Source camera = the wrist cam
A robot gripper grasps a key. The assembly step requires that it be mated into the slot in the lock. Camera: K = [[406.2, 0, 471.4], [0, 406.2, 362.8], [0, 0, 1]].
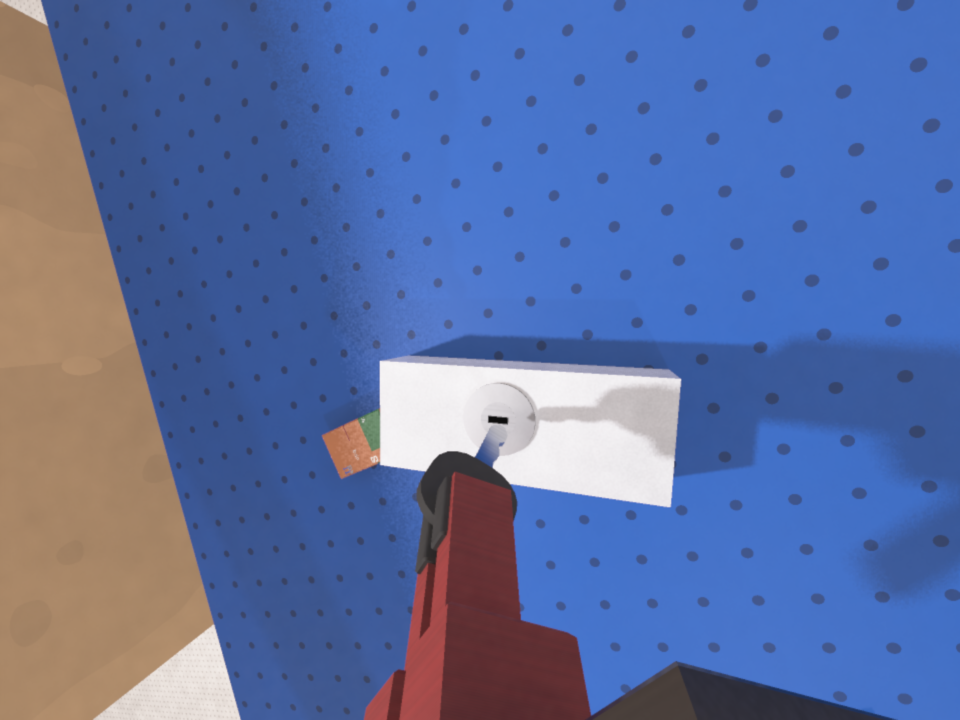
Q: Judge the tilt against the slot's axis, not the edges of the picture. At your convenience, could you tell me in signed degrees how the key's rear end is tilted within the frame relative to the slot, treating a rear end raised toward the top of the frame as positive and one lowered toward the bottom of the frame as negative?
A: -16°
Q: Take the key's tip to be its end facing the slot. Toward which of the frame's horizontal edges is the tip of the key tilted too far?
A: Toward the top edge
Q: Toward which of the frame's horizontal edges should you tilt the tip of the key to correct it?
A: Toward the bottom edge
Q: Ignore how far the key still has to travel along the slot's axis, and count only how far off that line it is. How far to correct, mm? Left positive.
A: 3.0 mm
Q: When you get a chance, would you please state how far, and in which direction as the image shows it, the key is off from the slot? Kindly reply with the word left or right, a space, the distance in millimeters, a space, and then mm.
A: right 3.0 mm
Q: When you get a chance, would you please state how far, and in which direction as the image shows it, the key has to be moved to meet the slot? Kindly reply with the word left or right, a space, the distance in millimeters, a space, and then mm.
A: left 3.0 mm
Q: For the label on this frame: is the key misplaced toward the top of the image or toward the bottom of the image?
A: Bottom
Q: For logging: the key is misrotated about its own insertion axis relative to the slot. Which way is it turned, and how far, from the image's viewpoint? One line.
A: clockwise 30 degrees
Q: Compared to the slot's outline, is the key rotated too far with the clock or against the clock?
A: with
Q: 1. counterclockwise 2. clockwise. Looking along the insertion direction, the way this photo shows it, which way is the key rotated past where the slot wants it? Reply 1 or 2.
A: 2
